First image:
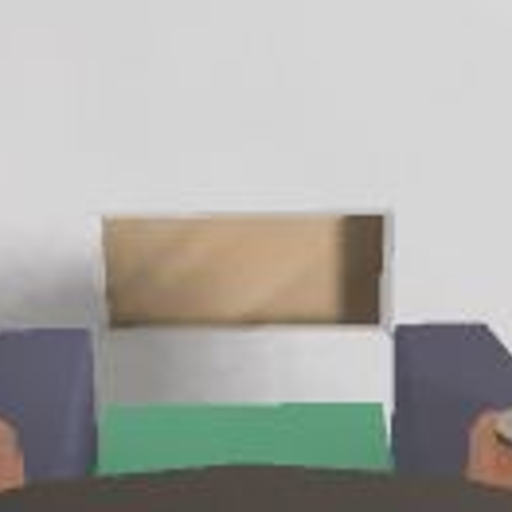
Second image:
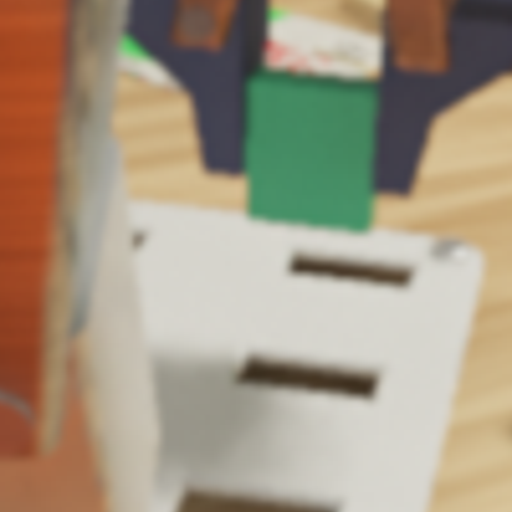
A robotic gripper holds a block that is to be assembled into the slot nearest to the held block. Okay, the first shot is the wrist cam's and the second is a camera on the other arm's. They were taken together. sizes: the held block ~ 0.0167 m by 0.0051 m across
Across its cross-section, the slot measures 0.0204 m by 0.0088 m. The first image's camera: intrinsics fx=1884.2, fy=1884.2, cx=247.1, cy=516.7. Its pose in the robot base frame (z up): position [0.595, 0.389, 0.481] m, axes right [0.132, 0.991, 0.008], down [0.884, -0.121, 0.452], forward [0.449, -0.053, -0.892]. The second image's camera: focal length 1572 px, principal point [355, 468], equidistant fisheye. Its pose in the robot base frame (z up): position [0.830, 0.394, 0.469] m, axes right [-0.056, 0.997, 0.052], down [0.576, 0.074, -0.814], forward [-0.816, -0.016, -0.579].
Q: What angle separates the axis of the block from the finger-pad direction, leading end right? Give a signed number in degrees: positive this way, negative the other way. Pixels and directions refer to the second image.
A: 0
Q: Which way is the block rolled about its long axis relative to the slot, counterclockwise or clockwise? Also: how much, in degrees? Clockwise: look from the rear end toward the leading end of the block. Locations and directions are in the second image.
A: 0°
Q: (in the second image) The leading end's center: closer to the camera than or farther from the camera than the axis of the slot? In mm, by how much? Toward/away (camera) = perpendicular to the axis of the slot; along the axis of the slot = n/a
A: closer, 1.5 mm
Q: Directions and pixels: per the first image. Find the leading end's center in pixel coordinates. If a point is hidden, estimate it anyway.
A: [244, 437]
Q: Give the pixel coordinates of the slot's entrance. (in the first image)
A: [243, 278]
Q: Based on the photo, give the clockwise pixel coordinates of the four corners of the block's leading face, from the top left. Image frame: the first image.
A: [118, 412], [369, 408], [368, 462], [121, 466]
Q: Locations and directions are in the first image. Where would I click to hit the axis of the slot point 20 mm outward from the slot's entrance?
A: [245, 385]
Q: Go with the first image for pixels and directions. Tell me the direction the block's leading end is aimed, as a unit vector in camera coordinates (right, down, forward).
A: [-0.01, -0.45, 0.89]
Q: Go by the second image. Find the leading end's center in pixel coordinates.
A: [310, 223]
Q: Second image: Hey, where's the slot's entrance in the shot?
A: [307, 373]
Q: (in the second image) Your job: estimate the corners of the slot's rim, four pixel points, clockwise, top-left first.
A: [244, 348], [383, 367], [373, 399], [230, 379]
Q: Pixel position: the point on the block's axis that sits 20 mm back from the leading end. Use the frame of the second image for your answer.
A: [317, 83]
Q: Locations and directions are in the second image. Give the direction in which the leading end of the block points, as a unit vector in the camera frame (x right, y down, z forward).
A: [-0.05, 0.81, 0.58]
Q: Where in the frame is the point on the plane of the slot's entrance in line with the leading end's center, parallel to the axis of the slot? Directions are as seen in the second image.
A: [304, 378]
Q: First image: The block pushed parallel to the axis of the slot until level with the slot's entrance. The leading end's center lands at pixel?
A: [242, 298]
